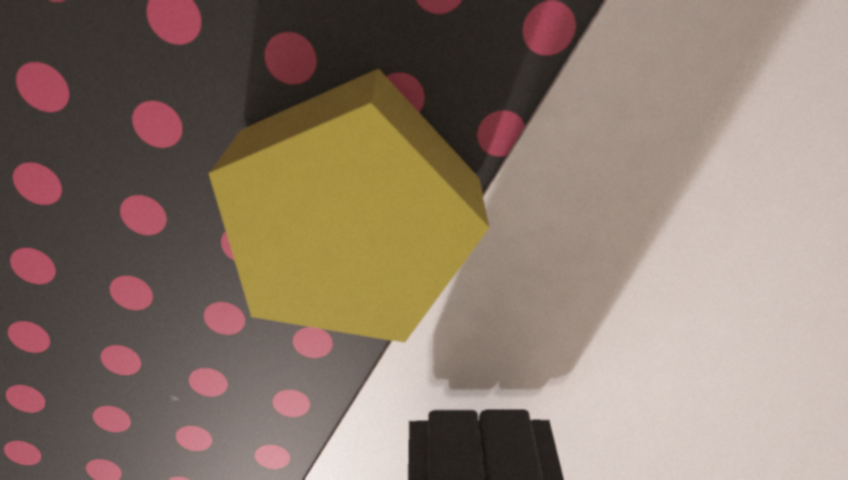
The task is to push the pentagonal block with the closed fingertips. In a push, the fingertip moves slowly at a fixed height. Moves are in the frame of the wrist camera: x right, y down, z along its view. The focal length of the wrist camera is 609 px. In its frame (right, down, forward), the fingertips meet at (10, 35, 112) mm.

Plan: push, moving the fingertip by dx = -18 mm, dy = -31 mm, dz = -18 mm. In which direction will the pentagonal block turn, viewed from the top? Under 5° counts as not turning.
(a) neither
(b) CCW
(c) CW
a
